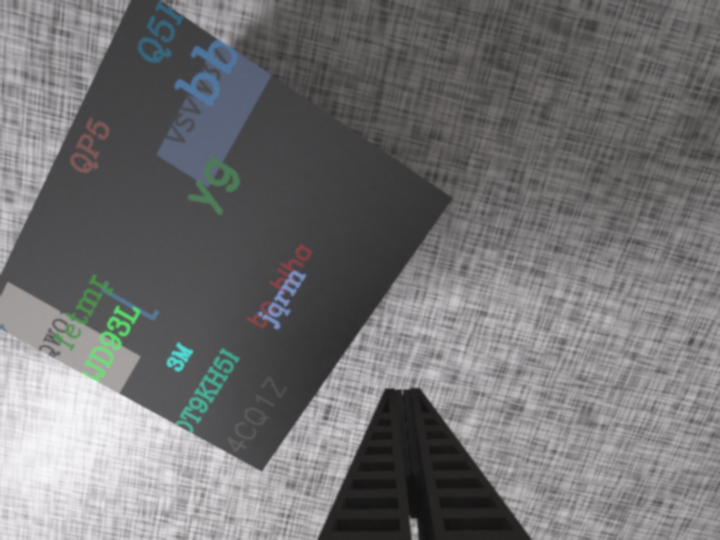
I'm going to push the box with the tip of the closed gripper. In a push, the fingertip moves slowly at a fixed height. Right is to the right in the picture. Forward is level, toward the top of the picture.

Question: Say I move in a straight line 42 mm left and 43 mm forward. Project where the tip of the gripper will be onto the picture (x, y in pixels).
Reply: (247, 262)

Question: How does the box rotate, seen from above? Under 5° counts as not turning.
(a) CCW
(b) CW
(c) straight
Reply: c

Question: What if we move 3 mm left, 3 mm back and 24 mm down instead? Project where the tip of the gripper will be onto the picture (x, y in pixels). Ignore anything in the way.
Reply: (387, 378)

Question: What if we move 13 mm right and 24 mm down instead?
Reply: (435, 371)

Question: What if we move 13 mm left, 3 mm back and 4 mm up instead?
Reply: (355, 427)

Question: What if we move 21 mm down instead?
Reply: (396, 374)

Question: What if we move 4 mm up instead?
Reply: (402, 417)

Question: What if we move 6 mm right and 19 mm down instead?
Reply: (416, 378)
